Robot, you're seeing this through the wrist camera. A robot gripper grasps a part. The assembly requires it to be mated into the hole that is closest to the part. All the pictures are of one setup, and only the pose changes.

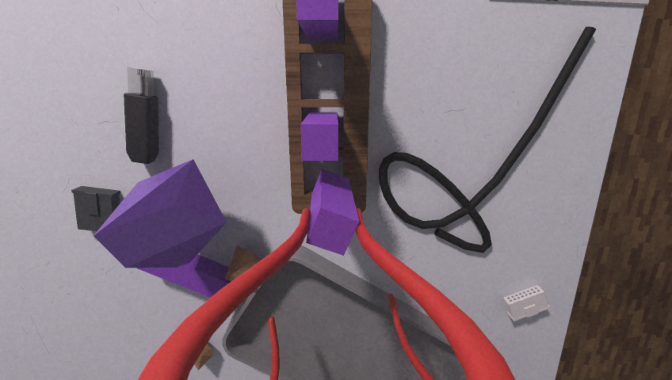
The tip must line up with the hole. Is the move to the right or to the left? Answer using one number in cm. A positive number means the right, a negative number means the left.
-0.4
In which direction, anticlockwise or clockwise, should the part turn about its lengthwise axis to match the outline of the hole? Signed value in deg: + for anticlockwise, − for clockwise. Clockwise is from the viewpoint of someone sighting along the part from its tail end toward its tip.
+21.7
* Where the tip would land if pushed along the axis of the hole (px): (330, 181)

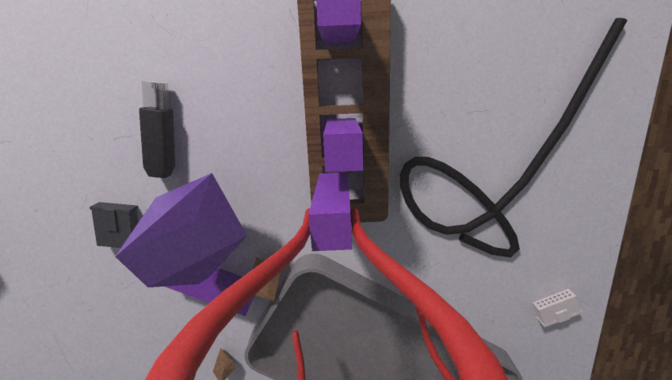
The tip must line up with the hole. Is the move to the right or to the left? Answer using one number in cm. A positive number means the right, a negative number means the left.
+0.6
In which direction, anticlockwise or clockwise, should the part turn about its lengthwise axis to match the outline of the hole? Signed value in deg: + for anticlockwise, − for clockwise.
-1.1
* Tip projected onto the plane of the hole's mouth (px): (334, 185)

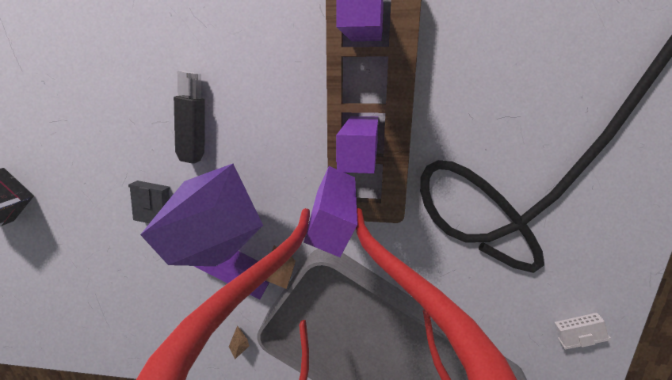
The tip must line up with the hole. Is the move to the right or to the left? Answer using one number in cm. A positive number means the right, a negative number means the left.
+1.4
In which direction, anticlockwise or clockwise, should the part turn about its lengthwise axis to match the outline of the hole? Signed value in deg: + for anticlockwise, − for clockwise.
+24.2
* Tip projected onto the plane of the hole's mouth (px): (337, 181)

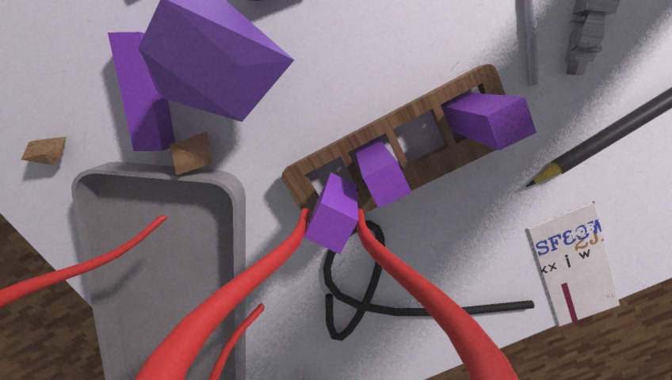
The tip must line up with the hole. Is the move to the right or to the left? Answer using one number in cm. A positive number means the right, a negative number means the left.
-0.3
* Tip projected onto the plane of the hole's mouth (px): (337, 188)

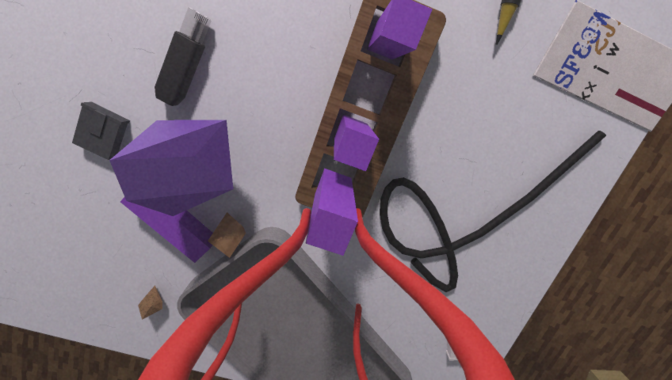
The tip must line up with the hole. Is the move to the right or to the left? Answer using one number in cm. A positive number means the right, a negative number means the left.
+0.1
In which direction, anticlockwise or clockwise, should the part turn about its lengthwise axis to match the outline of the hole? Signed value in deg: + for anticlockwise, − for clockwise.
0.0
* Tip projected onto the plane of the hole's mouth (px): (333, 177)

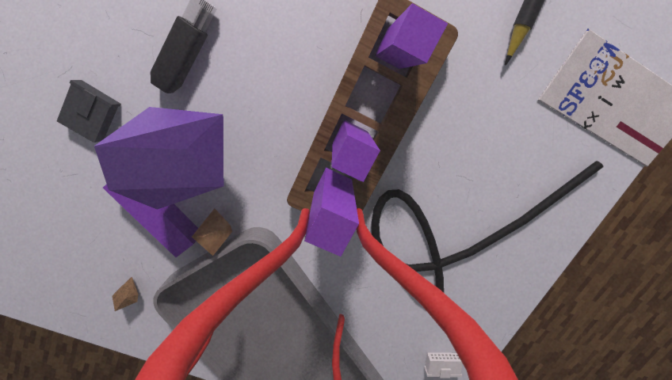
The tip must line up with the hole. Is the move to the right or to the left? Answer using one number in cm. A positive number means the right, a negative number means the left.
-0.2
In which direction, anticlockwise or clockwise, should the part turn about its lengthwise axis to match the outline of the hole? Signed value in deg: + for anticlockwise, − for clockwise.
0.0
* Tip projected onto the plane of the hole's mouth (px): (333, 180)

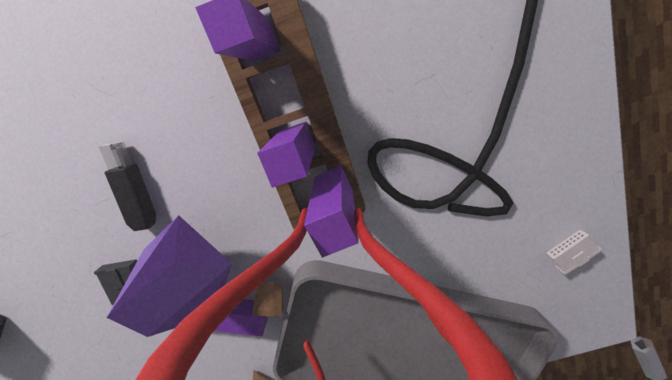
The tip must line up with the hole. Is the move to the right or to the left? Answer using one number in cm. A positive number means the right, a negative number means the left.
-1.2
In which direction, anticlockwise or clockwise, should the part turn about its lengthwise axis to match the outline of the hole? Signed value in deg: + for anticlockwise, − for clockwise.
-6.3
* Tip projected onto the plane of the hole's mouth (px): (333, 182)

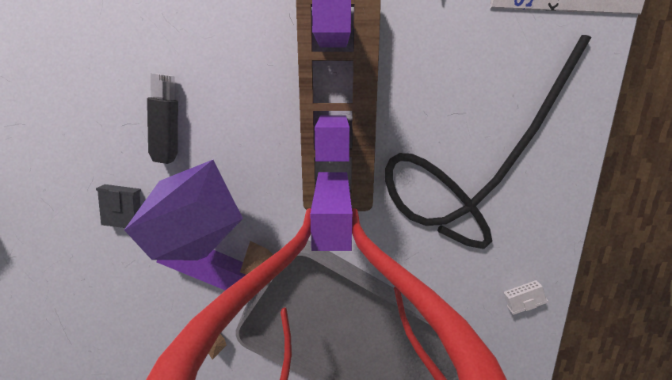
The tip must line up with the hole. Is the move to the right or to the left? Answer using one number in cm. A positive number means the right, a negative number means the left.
0.0
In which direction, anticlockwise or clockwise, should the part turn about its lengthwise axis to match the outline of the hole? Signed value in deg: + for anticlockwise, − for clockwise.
0.0
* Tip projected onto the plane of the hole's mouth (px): (333, 175)
